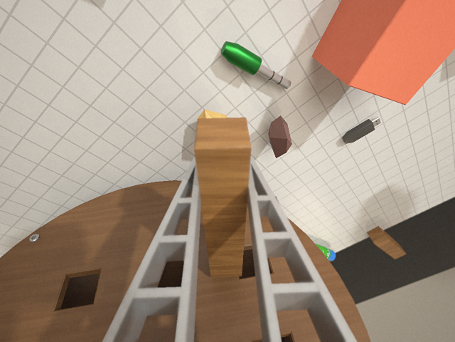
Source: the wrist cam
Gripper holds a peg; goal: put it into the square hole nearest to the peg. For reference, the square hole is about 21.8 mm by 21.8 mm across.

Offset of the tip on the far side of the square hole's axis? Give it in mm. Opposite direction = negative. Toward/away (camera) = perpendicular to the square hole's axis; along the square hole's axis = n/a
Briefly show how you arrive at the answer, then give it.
Tip at (225, 262), square hole at (252, 259)
Gap along the axis ≈ 1.9 mm
Pushed straight in, it lands at (225, 263)
Its miss has a component of 6.1 px toward the camera
Scale that way ≈ 1.42 px/mm
Offset = 6.1 / 1.42 = 4.3 mm
Answer: -4.3
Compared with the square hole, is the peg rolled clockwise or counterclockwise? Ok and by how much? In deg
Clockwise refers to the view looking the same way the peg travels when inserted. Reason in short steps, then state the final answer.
Across its tip, its midline runs from (212, 262) to (239, 261)
Matched to the square hole, that would run from (212, 264) to (239, 260)
So it's rolled about 8° clockwise
Answer: Clockwise, 8 degrees
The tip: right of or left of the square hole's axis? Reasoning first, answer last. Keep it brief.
Tip at (225, 262), square hole at (252, 259)
Gap along the axis ≈ 1.9 mm
Pushed straight in, it lands at (225, 263)
Its miss has a component of 25.9 px left
Scale that way ≈ 1.49 px/mm
Offset = 25.9 / 1.49 = 17.4 mm
Answer: Left
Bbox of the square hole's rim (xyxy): [233, 242, 272, 278]
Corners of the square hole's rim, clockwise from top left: (233, 247), (263, 242), (272, 272), (239, 278)
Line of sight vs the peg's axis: 26 degrees
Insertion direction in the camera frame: [0.01, 0.72, 0.69]
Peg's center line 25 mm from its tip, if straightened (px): (225, 242)
